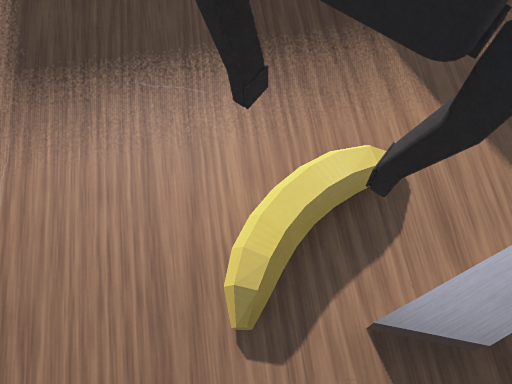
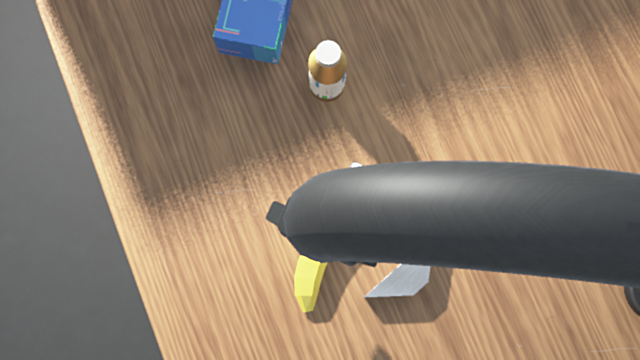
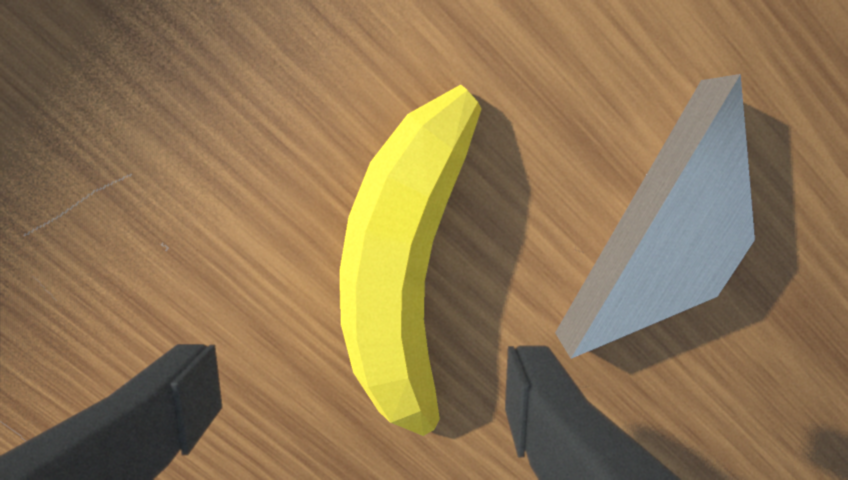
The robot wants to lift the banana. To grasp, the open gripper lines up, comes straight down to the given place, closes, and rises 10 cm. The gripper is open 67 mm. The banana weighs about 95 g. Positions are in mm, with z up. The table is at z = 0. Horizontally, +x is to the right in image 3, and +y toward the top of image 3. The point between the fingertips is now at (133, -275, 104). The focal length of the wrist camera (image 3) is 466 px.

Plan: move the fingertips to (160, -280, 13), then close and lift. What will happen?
A finger hits the banana on the way in.

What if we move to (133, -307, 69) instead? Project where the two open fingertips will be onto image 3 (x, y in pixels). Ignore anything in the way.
(276, 410) and (484, 412)

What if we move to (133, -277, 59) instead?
(278, 310) and (483, 311)

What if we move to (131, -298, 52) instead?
(284, 359) and (474, 360)

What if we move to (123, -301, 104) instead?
(192, 473) and (462, 475)

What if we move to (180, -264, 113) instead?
(420, 357) and (744, 359)

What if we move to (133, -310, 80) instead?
(266, 439) and (488, 440)

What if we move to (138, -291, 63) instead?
(294, 356) and (499, 357)

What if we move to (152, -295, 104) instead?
(305, 450) and (579, 452)
